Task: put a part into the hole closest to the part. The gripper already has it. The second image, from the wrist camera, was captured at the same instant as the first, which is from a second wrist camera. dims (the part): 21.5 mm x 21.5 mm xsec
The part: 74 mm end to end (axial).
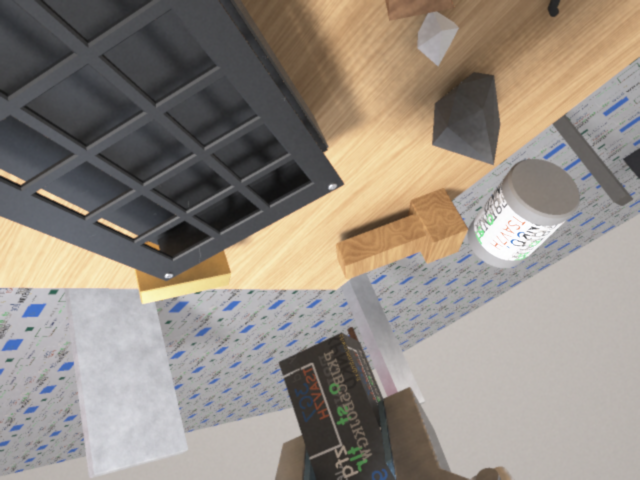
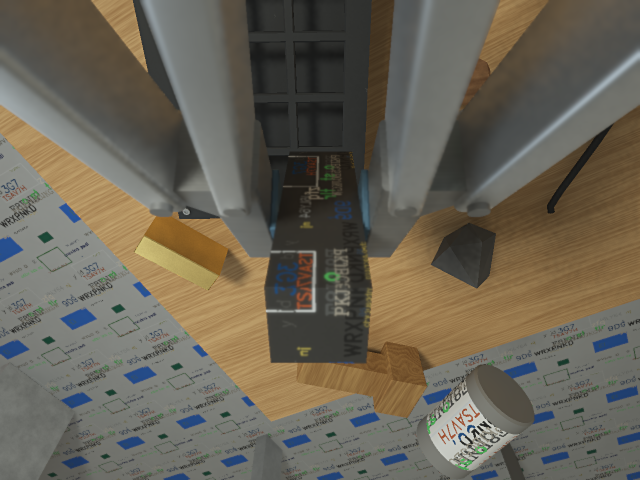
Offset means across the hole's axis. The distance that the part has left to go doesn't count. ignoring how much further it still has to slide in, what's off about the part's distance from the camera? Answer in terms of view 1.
it's too close

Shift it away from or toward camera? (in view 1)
Away

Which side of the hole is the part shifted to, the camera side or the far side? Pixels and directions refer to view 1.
The camera side, 8 mm.

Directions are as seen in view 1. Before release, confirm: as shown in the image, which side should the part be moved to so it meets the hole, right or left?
Right

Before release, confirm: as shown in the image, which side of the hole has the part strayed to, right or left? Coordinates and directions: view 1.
Left

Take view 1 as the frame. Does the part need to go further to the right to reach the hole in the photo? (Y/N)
Y
